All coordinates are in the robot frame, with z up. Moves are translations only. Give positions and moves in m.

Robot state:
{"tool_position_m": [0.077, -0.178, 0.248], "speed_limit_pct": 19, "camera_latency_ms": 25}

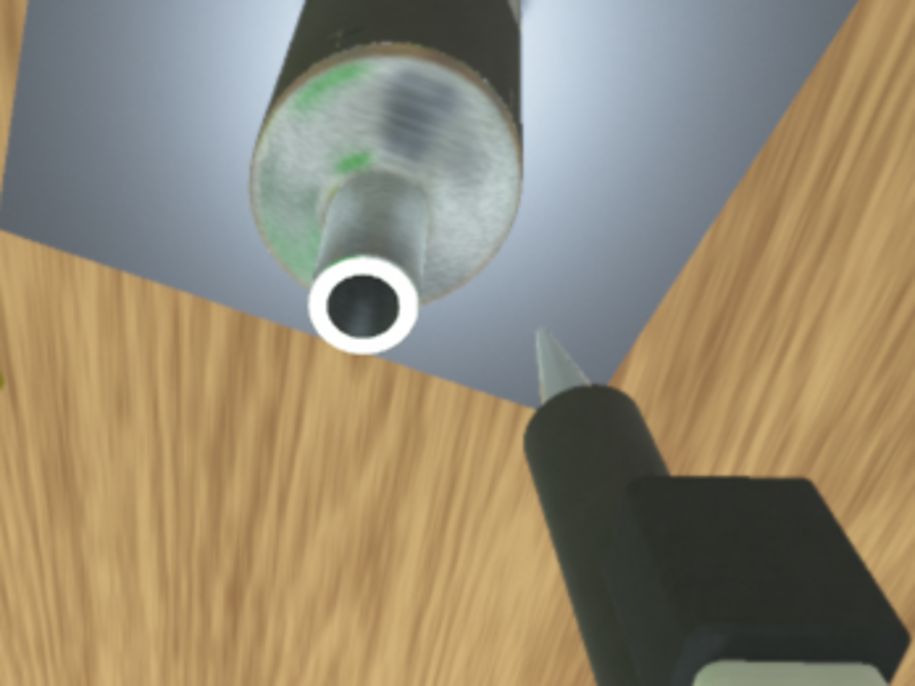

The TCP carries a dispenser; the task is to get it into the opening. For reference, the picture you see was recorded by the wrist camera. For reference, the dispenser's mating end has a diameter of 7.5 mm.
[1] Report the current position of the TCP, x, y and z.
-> [0.077, -0.178, 0.248]
